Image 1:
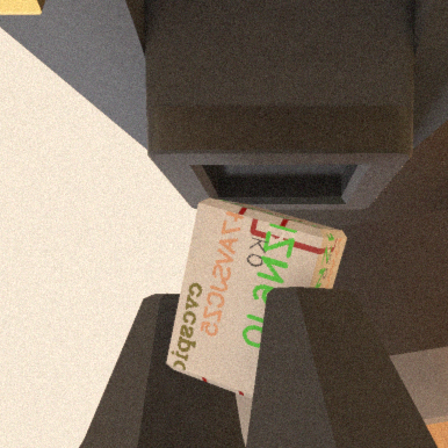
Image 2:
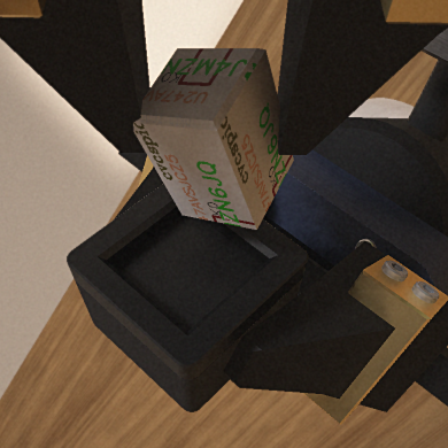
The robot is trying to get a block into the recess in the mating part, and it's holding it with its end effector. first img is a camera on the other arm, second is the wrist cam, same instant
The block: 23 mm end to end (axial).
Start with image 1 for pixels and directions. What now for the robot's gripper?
Swing the block's rear end 15° right and 13° toward the camera, pivoting on its leading end. Twist it 16° clockwise, as seen from its rear end. Move the block 13.4 mm away from the camera. Then guide it straight in.

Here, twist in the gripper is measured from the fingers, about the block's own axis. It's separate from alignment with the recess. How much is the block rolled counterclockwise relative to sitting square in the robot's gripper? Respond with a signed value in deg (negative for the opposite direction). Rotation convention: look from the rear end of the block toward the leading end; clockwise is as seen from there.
-28

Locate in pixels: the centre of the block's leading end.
(280, 215)

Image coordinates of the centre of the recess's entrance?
(280, 187)

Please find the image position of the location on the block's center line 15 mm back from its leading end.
(254, 322)

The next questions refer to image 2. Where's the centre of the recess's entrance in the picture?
(188, 255)

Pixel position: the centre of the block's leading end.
(238, 191)

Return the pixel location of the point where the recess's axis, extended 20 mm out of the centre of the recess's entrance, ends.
(183, 176)

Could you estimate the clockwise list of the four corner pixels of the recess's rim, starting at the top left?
(105, 256), (188, 193), (270, 255), (187, 328)

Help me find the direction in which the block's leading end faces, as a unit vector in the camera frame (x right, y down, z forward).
[0.32, 0.44, 0.84]

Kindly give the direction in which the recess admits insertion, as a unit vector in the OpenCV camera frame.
[-0.02, 0.45, 0.89]

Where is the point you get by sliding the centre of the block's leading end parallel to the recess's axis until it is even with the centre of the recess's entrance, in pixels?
(236, 216)

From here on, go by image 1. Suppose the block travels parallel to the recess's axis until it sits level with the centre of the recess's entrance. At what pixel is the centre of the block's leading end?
(280, 161)

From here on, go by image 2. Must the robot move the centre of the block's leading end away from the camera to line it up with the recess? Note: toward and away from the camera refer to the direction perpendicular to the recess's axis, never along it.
no

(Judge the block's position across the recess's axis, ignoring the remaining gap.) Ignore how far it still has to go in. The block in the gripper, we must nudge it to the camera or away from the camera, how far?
To the camera, 9.7 mm.
